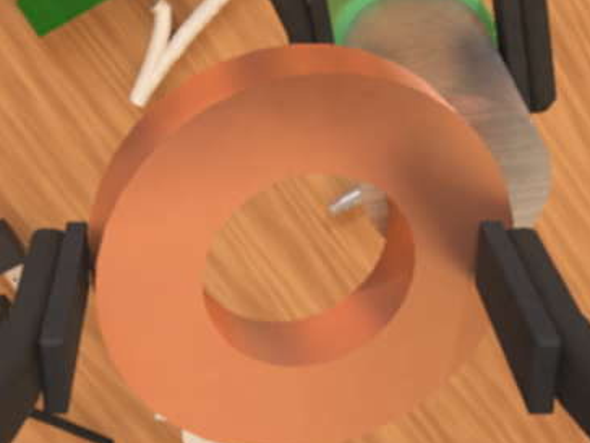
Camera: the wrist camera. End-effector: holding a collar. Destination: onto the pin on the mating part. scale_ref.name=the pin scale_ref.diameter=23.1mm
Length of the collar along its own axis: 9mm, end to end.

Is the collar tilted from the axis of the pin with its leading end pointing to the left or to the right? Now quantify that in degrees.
left, 13.3°
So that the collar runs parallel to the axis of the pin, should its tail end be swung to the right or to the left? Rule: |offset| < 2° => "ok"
left
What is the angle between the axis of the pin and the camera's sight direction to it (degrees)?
30.3°
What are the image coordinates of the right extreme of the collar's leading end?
(479, 178)
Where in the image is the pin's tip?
(454, 181)
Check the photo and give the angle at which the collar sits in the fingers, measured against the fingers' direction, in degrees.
10.6°
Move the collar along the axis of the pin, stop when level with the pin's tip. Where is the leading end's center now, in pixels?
(288, 208)
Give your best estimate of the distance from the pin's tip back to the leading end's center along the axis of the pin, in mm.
5.6 mm
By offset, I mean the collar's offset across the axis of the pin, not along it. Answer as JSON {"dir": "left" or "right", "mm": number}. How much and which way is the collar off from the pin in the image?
{"dir": "left", "mm": 20.5}
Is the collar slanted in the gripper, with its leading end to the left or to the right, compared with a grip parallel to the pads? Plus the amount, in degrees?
left, 10.6°
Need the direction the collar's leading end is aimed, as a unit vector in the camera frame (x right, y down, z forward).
[-0.16, -0.33, 0.93]
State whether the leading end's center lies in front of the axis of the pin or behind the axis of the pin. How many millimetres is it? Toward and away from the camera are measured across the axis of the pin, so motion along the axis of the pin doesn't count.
behind, 0.1 mm
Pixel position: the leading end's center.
(289, 232)
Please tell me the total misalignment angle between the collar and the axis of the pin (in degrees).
13.3°
